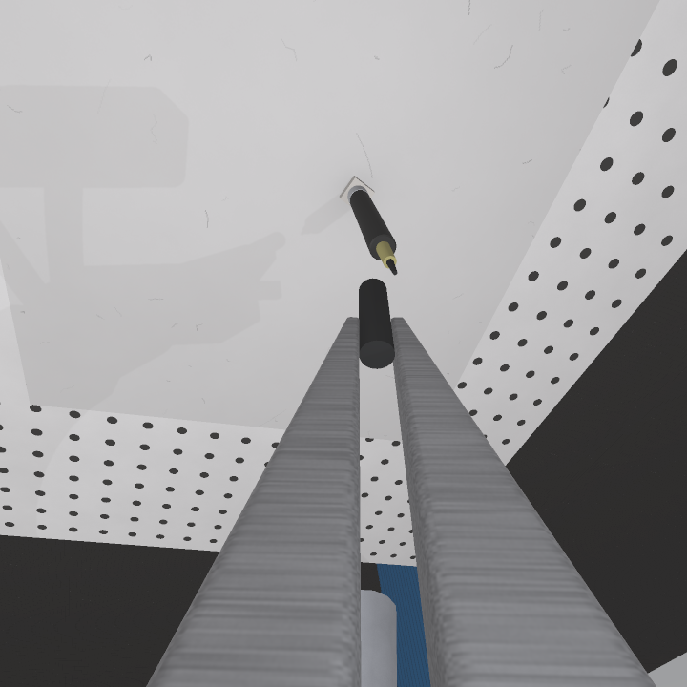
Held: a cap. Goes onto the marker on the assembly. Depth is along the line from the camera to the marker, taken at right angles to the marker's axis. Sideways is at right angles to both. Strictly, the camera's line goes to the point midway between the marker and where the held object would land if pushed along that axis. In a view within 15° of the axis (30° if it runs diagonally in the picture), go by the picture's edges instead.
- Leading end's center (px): (372, 290)
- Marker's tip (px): (395, 272)
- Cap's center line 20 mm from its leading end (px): (374, 319)
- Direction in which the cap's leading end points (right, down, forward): [0.02, -0.56, 0.83]
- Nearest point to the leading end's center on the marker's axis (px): (402, 286)
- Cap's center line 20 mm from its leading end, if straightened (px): (383, 319)
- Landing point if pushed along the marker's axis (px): (367, 276)
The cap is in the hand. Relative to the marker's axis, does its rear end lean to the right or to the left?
Left
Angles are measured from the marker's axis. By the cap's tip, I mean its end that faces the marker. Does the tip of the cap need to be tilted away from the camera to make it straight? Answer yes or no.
no
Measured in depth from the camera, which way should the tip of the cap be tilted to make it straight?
Toward the camera
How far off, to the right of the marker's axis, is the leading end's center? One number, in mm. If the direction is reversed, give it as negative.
-10.2
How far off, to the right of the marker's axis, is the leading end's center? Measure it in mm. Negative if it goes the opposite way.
-10.2
